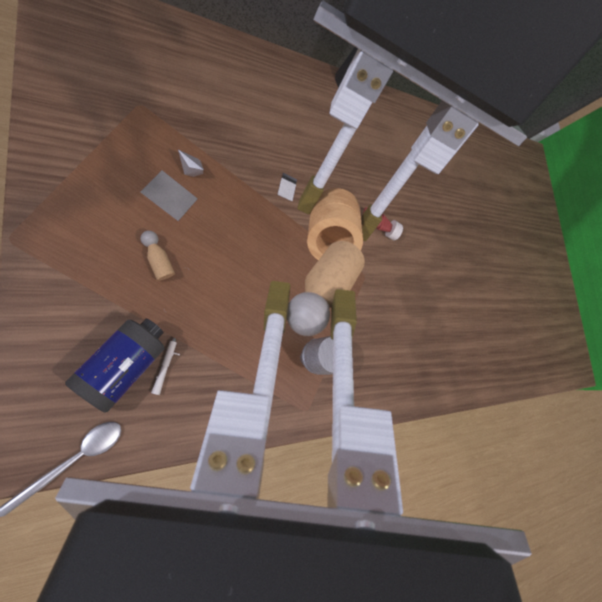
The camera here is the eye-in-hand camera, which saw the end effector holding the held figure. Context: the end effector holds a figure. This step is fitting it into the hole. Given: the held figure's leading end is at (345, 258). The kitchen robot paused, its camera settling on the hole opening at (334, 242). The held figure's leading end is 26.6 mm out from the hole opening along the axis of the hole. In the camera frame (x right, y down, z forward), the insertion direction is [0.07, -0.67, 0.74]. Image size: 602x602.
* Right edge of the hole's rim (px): (353, 241)
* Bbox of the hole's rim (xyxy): [316, 225, 353, 257]
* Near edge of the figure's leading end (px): (345, 241)
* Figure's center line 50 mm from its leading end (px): (309, 312)
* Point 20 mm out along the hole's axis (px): (334, 261)
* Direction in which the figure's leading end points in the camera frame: [0.42, -0.58, 0.70]
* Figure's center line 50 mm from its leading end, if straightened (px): (346, 322)
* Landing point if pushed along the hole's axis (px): (344, 233)

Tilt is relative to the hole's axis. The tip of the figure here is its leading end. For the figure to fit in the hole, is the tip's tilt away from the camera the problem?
Yes

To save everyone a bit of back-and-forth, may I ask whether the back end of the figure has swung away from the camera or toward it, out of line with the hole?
Toward

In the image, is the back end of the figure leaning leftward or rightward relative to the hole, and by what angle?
Leftward, 20°

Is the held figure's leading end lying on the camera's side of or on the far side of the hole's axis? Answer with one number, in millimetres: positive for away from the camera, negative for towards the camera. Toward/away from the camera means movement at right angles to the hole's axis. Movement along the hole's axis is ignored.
-6

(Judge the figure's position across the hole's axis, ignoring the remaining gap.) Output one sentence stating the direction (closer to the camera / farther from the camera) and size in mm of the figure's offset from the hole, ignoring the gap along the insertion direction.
The figure is 6 mm closer to the camera.
